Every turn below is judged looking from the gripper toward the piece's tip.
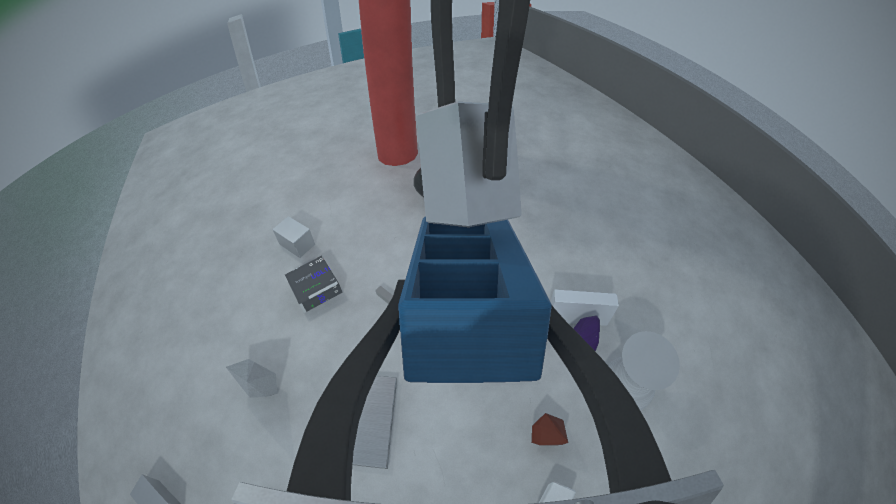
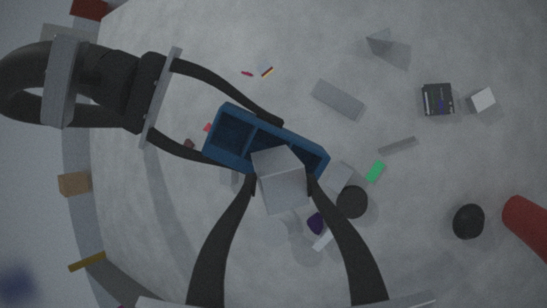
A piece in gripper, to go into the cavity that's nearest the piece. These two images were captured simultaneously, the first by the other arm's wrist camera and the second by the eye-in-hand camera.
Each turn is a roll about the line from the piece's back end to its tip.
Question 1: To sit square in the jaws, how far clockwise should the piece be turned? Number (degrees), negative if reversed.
12
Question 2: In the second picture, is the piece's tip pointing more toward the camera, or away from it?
away
